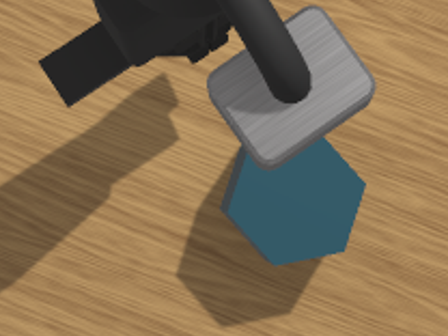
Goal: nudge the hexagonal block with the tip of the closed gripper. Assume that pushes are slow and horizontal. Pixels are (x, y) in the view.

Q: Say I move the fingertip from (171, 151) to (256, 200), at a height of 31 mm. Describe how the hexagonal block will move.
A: It slides, and turns counterclockwise by about 10° (seen from above).

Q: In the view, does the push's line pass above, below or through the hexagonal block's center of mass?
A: Below it

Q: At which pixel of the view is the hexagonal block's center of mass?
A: (291, 196)
